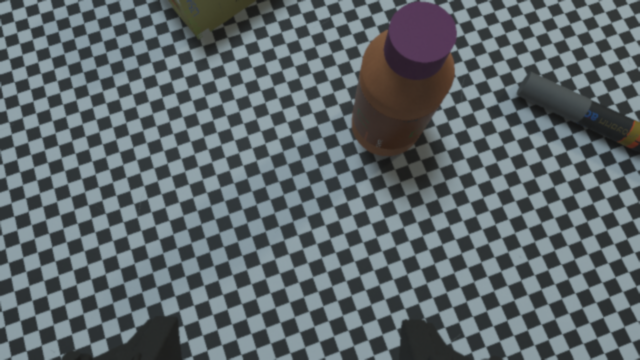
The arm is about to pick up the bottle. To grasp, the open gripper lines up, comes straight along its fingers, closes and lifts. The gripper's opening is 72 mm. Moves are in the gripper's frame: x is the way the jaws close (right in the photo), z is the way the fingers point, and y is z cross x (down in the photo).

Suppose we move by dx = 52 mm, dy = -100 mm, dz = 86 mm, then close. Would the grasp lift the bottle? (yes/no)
yes

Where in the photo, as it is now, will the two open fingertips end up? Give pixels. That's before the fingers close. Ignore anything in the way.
(336, 36) and (496, 38)

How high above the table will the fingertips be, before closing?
91 mm

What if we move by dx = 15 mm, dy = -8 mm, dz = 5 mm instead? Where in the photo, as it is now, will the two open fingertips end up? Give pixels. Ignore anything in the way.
(227, 319) and (442, 322)

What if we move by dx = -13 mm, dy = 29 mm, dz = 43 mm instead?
(187, 340) and (349, 342)

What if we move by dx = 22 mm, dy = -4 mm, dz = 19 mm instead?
(256, 306) and (451, 309)
